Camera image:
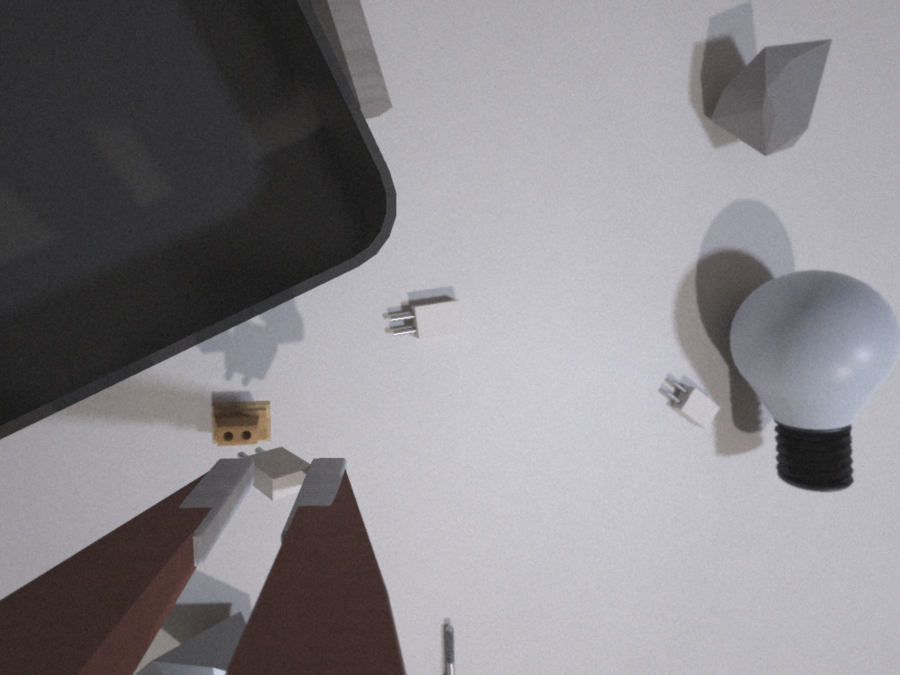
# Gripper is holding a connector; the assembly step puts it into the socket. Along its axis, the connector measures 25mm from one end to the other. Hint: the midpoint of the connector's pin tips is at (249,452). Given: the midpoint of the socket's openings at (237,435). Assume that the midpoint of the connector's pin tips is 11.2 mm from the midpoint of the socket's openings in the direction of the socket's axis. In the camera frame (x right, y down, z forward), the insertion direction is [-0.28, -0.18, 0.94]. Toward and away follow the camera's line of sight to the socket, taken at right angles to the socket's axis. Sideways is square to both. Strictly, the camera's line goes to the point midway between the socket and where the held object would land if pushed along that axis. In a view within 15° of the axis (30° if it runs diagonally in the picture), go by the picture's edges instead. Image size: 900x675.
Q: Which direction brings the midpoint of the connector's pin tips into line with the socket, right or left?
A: left
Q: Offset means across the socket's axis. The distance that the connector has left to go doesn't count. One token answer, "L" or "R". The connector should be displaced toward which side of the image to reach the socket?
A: L
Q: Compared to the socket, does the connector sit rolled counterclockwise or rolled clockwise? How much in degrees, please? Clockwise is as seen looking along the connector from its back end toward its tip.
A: 0°
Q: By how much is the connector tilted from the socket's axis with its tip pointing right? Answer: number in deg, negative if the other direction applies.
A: -30
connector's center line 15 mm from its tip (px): (274,470)
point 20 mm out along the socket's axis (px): (226,462)
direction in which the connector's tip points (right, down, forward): [-0.73, -0.16, 0.66]
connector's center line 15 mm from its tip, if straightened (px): (242,475)
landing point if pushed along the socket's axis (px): (253,438)
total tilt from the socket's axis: 31°
